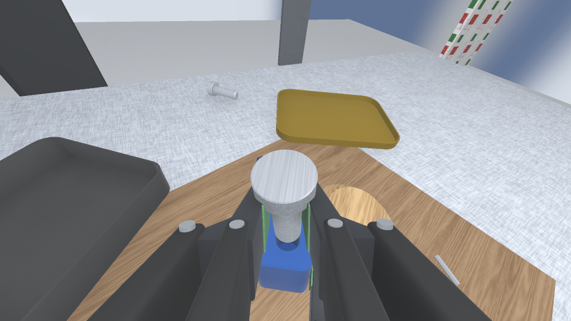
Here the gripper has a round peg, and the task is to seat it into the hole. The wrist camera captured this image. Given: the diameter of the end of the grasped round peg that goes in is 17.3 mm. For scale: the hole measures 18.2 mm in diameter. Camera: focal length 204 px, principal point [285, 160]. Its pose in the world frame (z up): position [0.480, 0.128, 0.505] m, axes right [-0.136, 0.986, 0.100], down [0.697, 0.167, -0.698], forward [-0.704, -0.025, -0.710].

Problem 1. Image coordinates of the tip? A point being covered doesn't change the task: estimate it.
[287, 230]
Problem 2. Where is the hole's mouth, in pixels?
[287, 238]
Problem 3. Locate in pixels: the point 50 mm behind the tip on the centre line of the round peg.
[284, 188]
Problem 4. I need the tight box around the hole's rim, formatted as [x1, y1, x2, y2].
[275, 227, 300, 251]
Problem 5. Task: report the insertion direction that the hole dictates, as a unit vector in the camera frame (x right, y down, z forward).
[0.01, 0.73, 0.68]
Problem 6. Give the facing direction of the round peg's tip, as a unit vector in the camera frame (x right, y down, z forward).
[0.04, 0.65, 0.76]
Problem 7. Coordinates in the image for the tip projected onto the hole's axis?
[287, 226]
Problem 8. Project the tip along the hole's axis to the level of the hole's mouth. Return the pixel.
[287, 242]
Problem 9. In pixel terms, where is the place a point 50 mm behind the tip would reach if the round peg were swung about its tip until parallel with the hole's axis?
[287, 179]
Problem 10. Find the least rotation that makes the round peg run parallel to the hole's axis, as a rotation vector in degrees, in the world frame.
[-1, -6, -1]
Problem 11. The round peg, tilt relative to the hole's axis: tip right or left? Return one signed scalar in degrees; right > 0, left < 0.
2
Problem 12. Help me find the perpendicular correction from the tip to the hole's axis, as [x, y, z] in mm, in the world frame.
[-2.8, -0.5, -0.1]
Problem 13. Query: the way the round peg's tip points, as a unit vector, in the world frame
[-0.08, 0.13, -0.99]
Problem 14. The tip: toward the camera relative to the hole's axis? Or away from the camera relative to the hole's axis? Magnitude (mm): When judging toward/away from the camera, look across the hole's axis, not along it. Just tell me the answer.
Toward, 3 mm
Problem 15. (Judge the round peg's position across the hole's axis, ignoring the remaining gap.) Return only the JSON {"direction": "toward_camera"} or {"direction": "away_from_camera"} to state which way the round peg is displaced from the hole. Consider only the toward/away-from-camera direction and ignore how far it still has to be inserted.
{"direction": "toward_camera"}
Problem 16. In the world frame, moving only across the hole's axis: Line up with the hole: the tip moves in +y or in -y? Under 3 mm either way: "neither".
neither
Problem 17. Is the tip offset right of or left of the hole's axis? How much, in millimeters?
0 mm
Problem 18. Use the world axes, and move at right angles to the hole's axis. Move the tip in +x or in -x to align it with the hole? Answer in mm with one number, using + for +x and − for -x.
-3
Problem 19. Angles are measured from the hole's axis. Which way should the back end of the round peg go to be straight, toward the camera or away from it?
Away from the camera, by 6°.
